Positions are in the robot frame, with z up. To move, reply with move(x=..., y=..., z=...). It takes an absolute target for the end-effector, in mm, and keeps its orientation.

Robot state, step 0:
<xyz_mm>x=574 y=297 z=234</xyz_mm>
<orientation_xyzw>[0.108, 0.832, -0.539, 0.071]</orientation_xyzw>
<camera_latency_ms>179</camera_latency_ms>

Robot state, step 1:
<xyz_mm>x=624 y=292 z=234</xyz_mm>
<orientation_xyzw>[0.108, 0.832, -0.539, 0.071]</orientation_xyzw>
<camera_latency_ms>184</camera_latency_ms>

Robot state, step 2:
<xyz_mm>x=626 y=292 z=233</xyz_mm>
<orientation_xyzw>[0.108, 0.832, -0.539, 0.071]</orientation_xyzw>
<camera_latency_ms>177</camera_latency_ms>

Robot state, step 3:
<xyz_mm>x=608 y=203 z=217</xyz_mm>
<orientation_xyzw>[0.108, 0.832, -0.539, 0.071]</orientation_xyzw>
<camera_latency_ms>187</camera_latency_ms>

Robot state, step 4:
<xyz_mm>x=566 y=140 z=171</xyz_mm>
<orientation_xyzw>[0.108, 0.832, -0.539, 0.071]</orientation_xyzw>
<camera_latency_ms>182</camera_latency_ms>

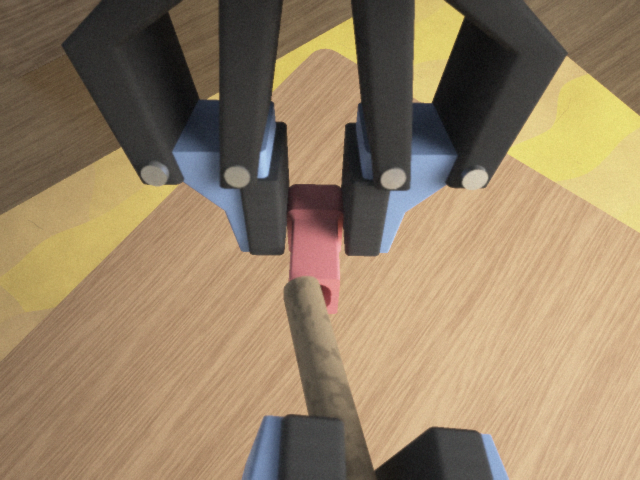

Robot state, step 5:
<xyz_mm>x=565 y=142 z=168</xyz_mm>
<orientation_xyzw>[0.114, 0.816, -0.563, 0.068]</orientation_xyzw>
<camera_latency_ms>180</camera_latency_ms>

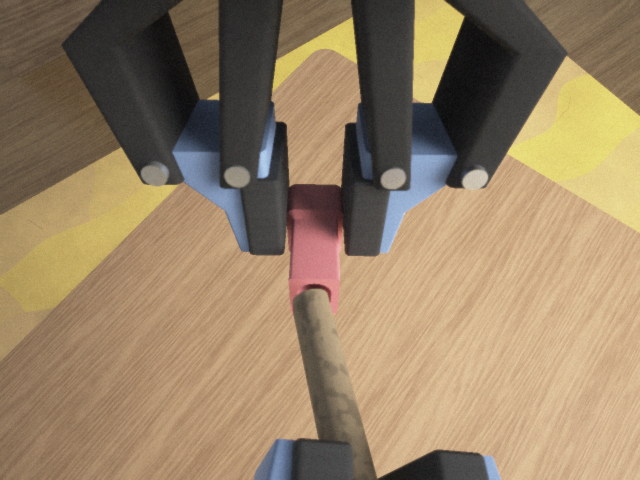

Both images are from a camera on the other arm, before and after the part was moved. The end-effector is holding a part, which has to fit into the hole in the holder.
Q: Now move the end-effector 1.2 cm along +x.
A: move(x=577, y=142, z=168)
